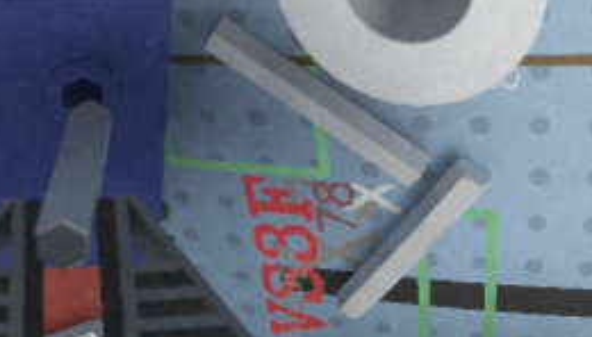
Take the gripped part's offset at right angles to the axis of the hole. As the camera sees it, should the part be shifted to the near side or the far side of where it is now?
the near side
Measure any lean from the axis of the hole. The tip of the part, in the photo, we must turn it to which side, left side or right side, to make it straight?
left
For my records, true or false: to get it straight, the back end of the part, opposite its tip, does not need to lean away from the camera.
False
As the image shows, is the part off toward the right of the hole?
Yes
